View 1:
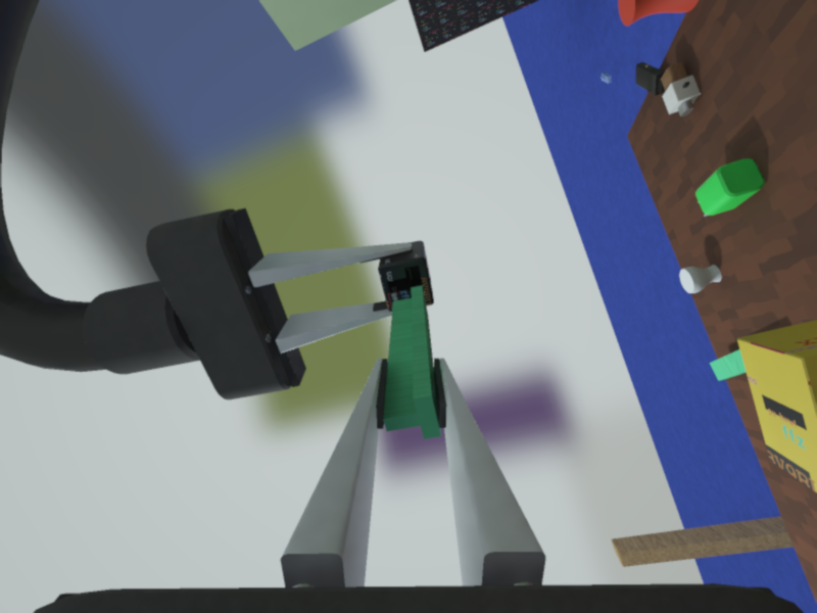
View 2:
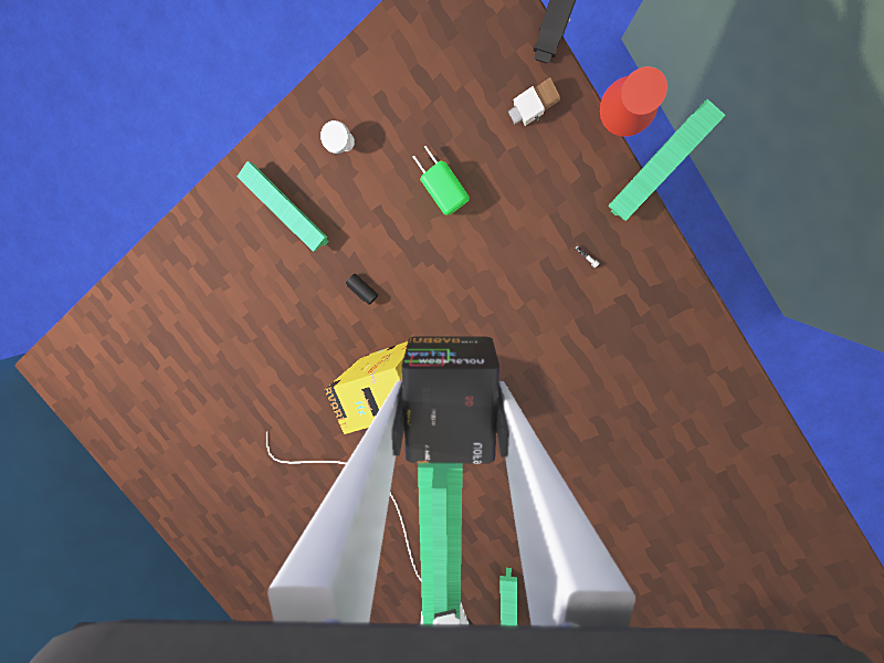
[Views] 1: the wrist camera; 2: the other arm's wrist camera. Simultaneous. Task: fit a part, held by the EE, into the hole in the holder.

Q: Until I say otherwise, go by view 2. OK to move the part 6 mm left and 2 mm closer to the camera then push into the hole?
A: No. That move goes the wrong way. Move the part 6 mm right and 2 mm closer to the camera. Then slide it straight in.
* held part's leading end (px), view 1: [409, 303]
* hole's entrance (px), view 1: [405, 284]
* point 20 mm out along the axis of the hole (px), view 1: [404, 297]
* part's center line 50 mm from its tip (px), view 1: [409, 349]
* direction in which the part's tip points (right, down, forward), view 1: [0.00, -0.42, 0.91]
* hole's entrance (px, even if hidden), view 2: [454, 442]
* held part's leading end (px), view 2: [439, 472]
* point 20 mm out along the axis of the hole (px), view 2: [454, 484]
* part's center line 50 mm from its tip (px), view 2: [440, 566]
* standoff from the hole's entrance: 16 mm
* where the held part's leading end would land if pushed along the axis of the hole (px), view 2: [439, 439]
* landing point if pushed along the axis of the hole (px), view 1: [409, 292]
